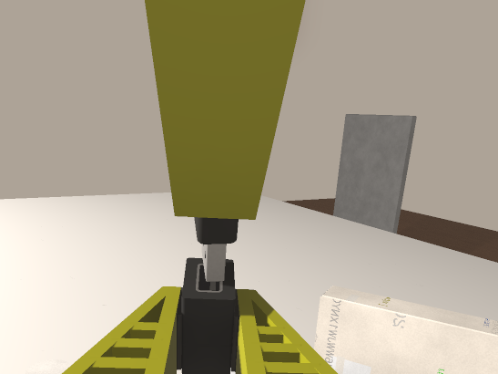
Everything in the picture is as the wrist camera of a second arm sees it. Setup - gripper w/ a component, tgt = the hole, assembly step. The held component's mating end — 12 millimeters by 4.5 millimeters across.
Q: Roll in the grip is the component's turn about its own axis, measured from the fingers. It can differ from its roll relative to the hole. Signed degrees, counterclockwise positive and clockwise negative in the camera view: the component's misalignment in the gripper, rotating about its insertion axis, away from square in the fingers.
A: 7°
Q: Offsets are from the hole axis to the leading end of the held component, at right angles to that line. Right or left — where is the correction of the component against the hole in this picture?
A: Left
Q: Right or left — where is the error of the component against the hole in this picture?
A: Right
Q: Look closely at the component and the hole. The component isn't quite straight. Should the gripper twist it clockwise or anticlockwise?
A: clockwise
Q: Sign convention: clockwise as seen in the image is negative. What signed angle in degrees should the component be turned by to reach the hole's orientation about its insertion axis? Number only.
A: -7
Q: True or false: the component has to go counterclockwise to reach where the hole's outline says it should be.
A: False.
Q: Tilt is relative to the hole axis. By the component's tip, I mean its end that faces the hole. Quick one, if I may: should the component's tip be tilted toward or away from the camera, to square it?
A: Toward
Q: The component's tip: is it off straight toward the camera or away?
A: Away, by 10°.
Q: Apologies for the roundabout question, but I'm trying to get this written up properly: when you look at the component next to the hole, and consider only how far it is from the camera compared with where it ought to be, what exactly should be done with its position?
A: Move it closer to the camera
